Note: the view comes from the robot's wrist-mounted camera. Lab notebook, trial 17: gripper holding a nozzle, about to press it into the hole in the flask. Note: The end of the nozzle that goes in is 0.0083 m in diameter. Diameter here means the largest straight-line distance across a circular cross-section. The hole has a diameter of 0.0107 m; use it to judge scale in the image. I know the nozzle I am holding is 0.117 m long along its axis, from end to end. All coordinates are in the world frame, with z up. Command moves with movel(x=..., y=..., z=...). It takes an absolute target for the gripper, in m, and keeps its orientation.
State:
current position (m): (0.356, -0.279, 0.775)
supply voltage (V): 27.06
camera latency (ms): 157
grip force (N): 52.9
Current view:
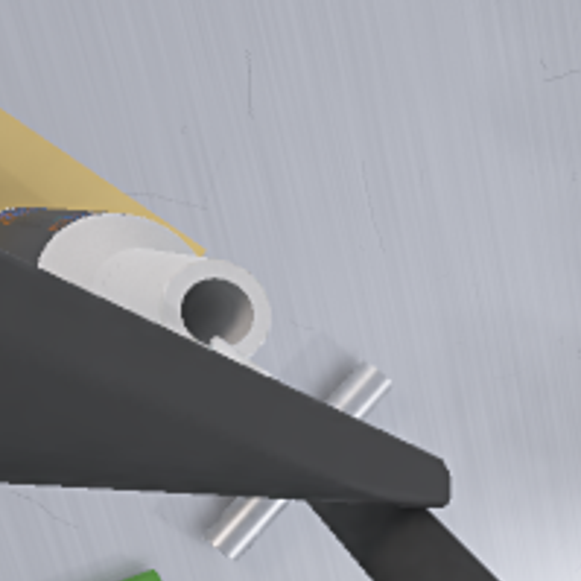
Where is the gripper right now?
(0.356, -0.279, 0.775)
